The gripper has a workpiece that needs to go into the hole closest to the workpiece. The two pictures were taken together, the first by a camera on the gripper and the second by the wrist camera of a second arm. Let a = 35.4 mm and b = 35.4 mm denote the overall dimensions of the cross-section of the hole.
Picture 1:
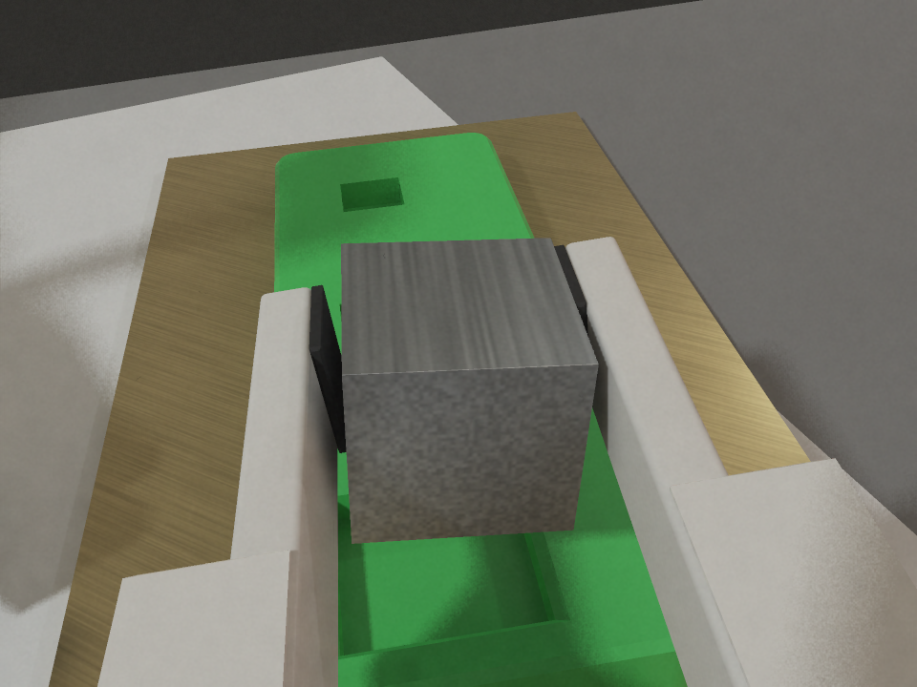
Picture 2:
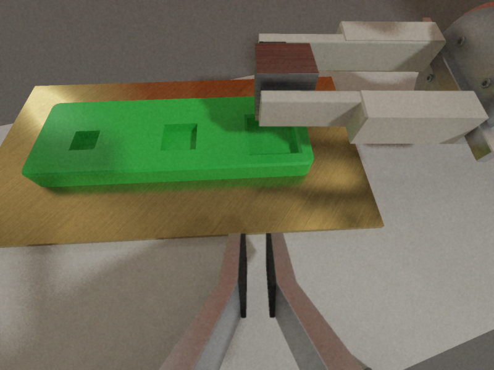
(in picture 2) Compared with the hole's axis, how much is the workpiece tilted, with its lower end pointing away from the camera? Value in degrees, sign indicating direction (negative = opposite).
-4.6

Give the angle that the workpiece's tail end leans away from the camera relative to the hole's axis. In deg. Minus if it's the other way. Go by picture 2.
4.6

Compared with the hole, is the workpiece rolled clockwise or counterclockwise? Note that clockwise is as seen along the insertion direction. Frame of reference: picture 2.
Clockwise

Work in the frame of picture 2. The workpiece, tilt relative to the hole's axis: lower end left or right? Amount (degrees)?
Right, 1.2°

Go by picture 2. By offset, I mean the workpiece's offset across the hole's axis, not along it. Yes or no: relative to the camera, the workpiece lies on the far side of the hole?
Yes
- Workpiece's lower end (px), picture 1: x=452, y=460
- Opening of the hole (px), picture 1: x=433, y=546
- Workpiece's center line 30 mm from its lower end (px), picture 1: x=458, y=303
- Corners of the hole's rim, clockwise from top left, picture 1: x=328, y=489, x=511, y=462, x=555, y=612, x=338, y=648
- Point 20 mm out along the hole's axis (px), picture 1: x=425, y=465
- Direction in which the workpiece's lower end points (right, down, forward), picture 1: [-0.03, 0.81, 0.59]
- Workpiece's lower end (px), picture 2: x=278, y=104
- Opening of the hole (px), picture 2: x=271, y=132
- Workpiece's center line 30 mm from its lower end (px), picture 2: x=284, y=58
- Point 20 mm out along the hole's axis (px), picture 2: x=274, y=112
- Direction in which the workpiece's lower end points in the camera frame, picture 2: [0.00, 0.56, 0.83]
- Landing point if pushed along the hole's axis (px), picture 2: x=275, y=128
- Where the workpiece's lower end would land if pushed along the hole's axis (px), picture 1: x=460, y=554

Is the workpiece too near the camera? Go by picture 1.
Yes

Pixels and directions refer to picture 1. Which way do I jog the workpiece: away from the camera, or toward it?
away
